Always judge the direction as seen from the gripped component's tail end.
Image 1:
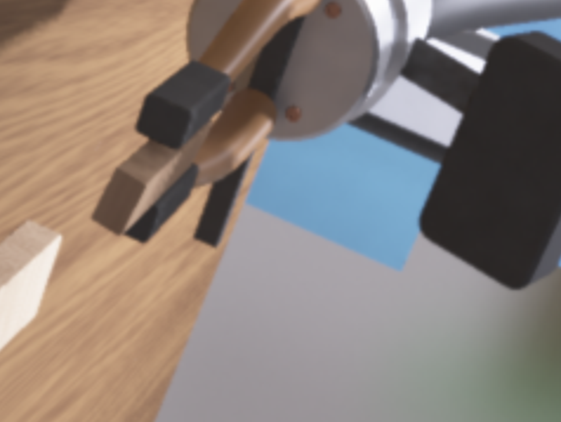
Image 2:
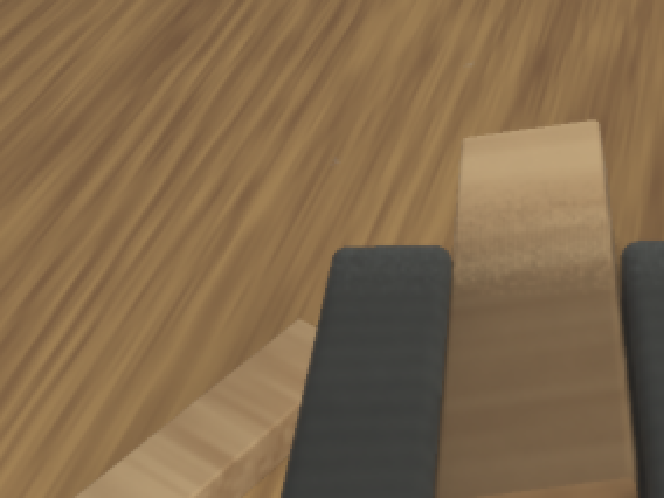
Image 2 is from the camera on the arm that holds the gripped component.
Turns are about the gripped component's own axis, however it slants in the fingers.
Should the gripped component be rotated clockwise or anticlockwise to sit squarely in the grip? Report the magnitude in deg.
8° clockwise
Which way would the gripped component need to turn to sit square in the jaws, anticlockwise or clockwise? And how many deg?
8° clockwise
